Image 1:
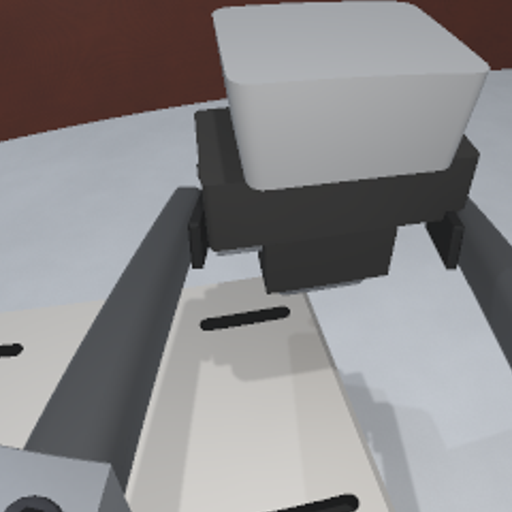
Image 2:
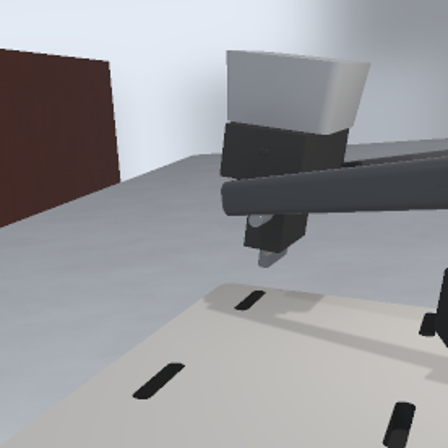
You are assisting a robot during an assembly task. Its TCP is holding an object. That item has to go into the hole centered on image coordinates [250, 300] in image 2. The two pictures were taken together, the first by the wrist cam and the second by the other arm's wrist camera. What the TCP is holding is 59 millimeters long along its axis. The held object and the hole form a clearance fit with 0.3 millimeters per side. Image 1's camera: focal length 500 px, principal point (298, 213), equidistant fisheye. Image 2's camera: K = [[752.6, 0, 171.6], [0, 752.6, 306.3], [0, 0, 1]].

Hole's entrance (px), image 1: (245, 318)
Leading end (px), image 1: (321, 284)
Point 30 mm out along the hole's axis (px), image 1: (238, 214)
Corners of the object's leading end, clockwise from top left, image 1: (277, 285), (359, 272), (363, 283), (280, 296)
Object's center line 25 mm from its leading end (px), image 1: (328, 199)
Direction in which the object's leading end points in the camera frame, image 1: [-0.02, 0.75, 0.66]
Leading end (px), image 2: (272, 259)
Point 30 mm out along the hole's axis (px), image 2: (256, 195)
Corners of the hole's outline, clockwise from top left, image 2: (232, 309), (254, 290), (267, 291), (246, 310)
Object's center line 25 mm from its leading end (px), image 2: (284, 177)
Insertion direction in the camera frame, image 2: [-0.02, 0.95, 0.30]
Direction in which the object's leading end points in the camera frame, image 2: [-0.09, 0.93, 0.35]
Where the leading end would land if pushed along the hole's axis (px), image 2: (271, 285)
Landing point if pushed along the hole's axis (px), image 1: (319, 309)
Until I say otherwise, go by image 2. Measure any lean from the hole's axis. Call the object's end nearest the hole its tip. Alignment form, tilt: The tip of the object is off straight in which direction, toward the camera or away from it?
The tip is off straight by 2.5° away from the camera.
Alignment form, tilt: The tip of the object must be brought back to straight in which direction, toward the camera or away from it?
The tip must be brought back 2.5° toward the camera.
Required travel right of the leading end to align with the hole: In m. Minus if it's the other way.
-0.006
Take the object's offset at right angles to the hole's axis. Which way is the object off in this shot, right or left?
It's off to the right.
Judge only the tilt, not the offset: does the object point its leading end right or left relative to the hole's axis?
Left
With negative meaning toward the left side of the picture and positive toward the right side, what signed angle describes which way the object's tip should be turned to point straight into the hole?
+4.4°
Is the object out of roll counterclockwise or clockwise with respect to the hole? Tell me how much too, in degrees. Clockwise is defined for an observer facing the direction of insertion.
2.5° clockwise
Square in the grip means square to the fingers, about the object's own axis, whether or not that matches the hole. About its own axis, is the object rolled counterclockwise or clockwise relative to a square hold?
Counterclockwise
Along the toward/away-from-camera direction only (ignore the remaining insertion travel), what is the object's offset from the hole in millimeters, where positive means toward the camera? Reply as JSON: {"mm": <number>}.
{"mm": -17}
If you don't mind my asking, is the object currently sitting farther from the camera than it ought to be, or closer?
farther
